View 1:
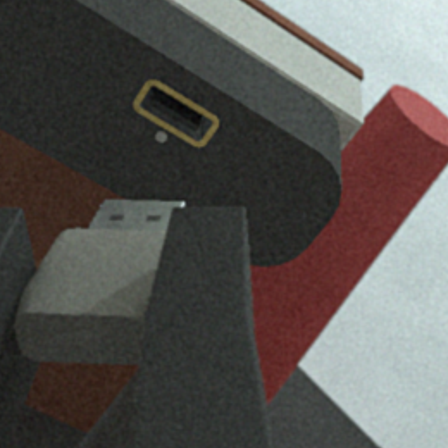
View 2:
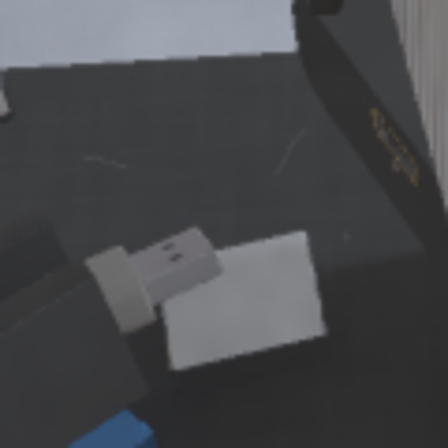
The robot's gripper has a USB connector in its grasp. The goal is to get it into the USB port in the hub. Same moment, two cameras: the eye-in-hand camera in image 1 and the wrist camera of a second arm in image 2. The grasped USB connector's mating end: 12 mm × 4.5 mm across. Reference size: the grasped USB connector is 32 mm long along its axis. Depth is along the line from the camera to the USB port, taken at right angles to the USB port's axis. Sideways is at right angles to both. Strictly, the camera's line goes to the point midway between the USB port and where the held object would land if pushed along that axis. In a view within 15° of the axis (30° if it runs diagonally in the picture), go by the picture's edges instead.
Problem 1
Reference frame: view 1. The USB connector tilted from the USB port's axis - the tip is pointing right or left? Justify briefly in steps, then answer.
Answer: Tip at (146, 213)
30 mm back along its center line: (87, 328)
If it were straight, that would be at (107, 339)
The difference has a component of 22.5 px left
At about 8.38 px/mm, that's 22.5 / 8.38 = 2.7 mm
Its tail end leans asin(2.7 / 30) = 5° that way, so its tip points right
=> Right

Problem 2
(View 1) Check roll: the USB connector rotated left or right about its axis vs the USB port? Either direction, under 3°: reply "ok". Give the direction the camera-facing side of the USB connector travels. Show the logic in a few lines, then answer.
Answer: Across its tip, its midline runs from (106, 212) to (186, 214)
Matched to the USB port, that would run from (111, 191) to (180, 234)
So it's rolled about 36° left
=> Left

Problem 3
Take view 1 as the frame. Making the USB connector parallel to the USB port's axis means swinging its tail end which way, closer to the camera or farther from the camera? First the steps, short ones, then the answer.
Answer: If it were straight, the USB connector would be seen about 33° from end-on
It's seen about 32° from end-on
Its tail end leans 33 - 32 = 1° closer to the camera, so its tip points farther from the camera
=> Farther
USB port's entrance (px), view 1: (176, 113)
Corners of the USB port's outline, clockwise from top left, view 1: (152, 83), (214, 121), (199, 143), (137, 106)
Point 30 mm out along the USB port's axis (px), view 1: (150, 198)
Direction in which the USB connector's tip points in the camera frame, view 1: [0.05, -0.49, 0.87]
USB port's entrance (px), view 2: (395, 147)
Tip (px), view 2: (210, 249)
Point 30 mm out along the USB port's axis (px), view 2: (234, 235)
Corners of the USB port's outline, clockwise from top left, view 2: (375, 111), (414, 165), (416, 183), (376, 129)
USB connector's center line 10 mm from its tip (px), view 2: (150, 276)
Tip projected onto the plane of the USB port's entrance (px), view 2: (395, 147)
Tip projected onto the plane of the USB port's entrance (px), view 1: (176, 114)
